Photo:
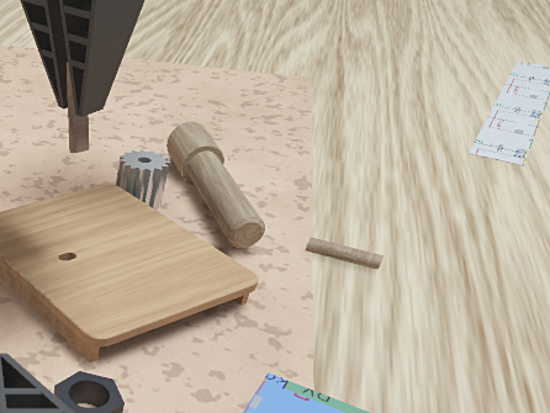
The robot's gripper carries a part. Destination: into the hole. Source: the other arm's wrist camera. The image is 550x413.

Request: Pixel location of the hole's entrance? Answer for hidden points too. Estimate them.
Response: [67, 256]
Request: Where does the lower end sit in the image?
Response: [79, 150]
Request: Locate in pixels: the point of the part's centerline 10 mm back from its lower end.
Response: [78, 120]
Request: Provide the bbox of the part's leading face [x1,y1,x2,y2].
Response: [69, 148, 89, 152]
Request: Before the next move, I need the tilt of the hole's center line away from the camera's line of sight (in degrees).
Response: 59.0°
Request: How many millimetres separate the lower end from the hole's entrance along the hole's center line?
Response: 42.2 mm
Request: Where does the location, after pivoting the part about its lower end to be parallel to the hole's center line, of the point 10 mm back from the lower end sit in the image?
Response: [82, 122]
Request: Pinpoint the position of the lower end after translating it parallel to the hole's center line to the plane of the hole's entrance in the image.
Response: [67, 255]
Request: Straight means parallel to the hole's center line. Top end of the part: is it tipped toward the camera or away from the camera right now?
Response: away
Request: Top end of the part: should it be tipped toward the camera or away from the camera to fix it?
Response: toward
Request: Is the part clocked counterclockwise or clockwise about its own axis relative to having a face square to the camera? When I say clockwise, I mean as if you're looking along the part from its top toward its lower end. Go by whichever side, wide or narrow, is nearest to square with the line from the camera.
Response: counterclockwise
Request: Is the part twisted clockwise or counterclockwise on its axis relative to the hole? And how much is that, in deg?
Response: Hard to tell from this view: somewhere between 22.0° clockwise and 6.0° counterclockwise. A closer look or another angle would help.
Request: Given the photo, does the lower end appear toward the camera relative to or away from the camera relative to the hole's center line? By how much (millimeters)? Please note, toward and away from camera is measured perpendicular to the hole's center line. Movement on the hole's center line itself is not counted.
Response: away, 1.0 mm
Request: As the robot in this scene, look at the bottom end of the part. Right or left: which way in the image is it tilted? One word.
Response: right
